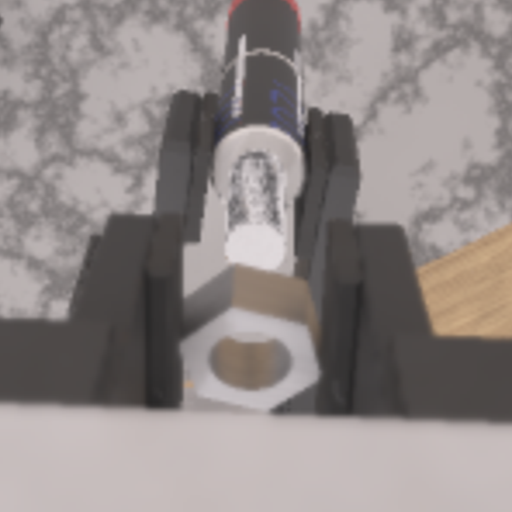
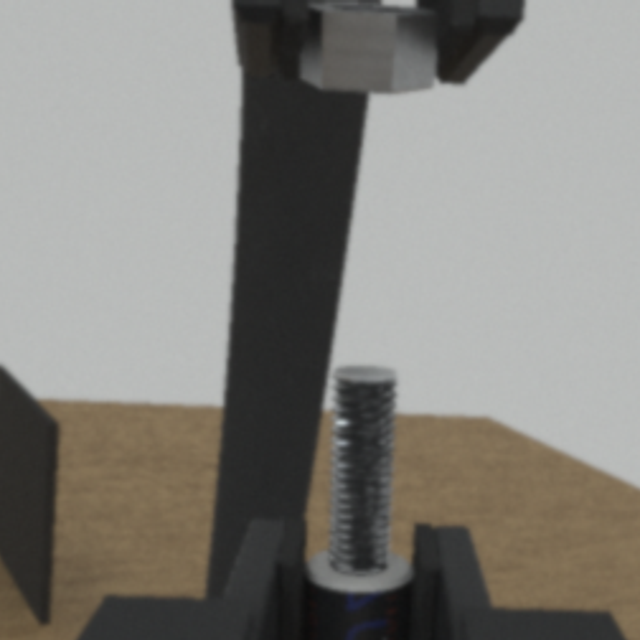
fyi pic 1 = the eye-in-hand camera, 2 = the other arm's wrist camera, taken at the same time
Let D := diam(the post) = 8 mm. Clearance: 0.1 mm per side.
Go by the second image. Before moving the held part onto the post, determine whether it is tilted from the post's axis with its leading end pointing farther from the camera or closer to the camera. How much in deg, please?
Farther, 13°

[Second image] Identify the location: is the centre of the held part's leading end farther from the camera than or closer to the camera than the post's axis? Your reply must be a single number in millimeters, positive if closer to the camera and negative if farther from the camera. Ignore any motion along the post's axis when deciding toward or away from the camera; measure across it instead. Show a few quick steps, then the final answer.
The second image: leading end at (366, 84), post at (365, 371)
The first image: leading end at (252, 314), post at (255, 250)
Let g be the gap along the axis, d the offset away from the second image's camera, and s the offset to the right in the second image
s ≈ -0.8 mm
In the second image it looks 30.3 mm out along the axis: 0.99 g + 0.17 d = 30.3
In the first image it looks 6.5 mm out along the axis: 0.45 g - 0.89 d + 0.1 s = 6.5
Solving: g = 29.3 mm, d = 7.4 mm
Final answer: -7.4
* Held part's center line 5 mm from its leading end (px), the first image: (250, 348)
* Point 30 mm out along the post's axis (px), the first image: (250, 379)
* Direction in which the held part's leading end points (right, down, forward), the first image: [0.04, -0.71, 0.70]
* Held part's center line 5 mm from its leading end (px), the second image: (369, 29)
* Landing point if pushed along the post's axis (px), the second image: (358, 359)
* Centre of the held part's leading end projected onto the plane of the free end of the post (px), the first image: (257, 195)
